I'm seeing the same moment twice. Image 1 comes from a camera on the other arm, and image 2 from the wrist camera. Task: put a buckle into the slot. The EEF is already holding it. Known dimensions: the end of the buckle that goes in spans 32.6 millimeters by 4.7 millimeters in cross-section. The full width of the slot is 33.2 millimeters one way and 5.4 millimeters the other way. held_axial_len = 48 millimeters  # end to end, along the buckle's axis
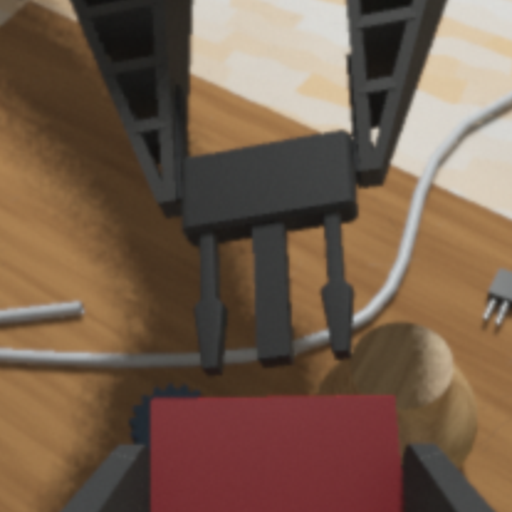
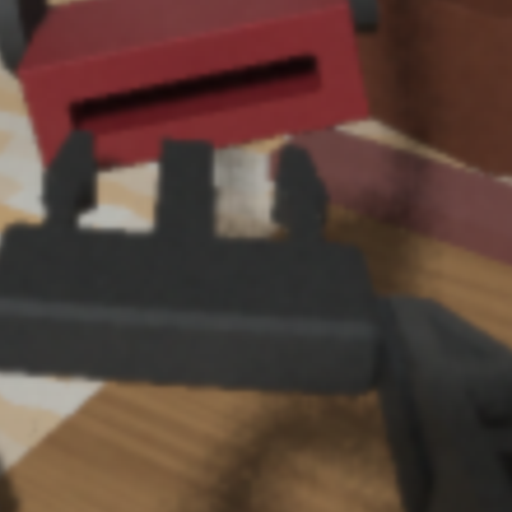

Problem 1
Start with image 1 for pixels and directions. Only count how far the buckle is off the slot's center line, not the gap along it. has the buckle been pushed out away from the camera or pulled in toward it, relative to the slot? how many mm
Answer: pushed out away from the camera, 3.8 mm

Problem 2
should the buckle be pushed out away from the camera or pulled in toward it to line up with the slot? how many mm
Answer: pulled in toward the camera, 3.8 mm

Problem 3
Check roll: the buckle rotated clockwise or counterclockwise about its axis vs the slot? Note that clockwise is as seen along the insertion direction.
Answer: clockwise

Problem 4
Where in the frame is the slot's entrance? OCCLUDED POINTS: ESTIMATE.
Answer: [271, 411]

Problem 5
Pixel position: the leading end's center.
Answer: [276, 363]

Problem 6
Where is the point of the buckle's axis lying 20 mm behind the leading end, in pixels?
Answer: [271, 271]

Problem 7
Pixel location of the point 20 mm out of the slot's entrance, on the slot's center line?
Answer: [267, 314]

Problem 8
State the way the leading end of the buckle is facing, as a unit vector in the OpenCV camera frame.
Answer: [0.04, 0.96, -0.28]

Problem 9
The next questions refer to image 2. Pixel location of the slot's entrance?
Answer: [194, 96]

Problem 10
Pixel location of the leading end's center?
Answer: [186, 156]

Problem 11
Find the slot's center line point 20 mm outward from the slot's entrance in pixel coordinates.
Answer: [192, 151]

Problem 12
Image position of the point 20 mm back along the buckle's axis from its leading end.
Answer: [183, 223]

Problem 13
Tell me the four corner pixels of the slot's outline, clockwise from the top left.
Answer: [65, 102], [316, 51], [323, 90], [75, 140]

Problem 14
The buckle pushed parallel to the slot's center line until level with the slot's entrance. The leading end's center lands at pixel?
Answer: [188, 125]

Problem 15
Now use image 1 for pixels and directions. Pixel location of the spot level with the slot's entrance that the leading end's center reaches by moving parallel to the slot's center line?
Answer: [278, 417]

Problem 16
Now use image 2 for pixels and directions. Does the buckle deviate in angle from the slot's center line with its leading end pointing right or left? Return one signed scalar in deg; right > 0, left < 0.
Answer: 0

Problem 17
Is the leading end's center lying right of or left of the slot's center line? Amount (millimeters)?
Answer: left, 0.7 mm
